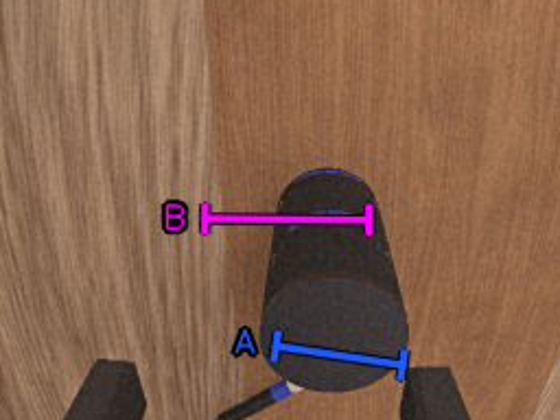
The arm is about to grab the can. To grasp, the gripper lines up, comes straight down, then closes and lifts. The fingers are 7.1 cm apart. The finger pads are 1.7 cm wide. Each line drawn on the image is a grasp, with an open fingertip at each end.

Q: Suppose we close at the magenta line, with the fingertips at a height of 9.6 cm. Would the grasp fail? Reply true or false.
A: true
